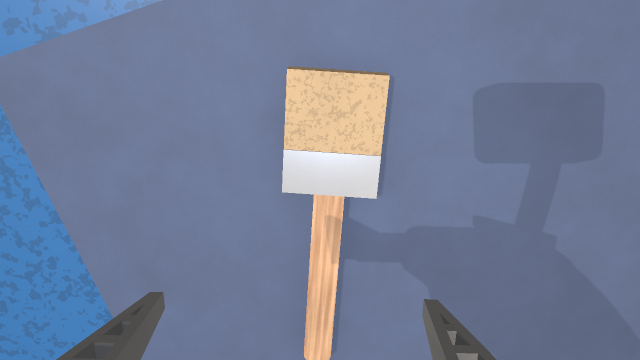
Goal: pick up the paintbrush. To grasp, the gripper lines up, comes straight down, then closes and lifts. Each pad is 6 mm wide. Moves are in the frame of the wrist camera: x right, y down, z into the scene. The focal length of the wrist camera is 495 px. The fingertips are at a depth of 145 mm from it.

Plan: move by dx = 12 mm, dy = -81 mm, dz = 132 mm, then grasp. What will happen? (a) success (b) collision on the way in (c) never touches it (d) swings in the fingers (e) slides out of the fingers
a

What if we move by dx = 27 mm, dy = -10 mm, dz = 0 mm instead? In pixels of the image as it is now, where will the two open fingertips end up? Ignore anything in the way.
[254, 265] and [514, 272]

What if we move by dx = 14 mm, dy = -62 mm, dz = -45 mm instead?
[162, 50] and [539, 56]

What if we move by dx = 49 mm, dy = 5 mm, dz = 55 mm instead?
[328, 280] and [517, 285]

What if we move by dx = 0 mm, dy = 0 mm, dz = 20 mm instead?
[184, 285] and [411, 291]

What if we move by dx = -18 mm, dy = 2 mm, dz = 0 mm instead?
[103, 307] and [361, 314]

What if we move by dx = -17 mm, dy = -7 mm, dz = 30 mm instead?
[143, 260] and [357, 265]

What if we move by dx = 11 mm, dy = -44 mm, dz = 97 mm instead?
[249, 162] and [405, 166]

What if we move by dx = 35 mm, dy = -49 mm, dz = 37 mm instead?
[291, 142] and [498, 146]
